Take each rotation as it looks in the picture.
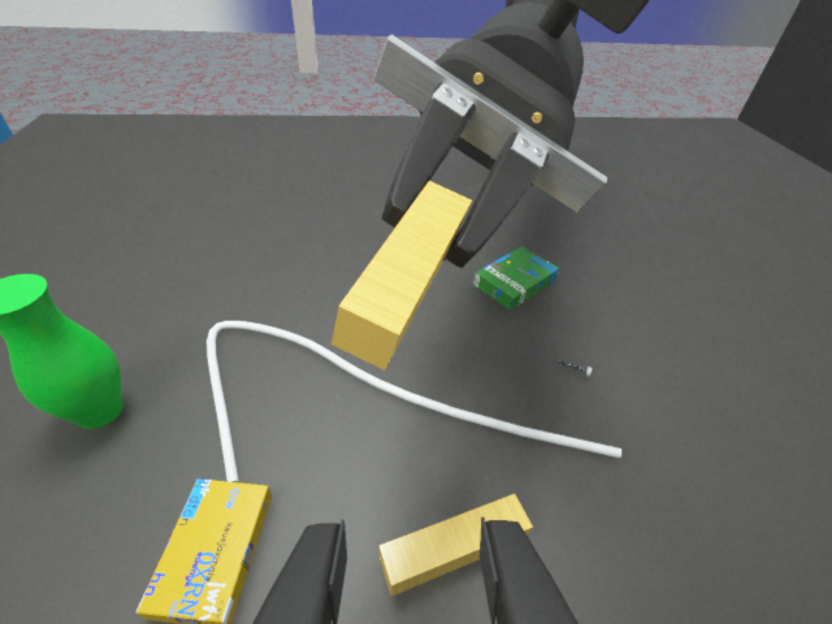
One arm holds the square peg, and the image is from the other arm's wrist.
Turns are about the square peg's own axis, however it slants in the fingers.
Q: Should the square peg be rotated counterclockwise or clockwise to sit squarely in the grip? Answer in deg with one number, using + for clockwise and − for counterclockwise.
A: 9.4
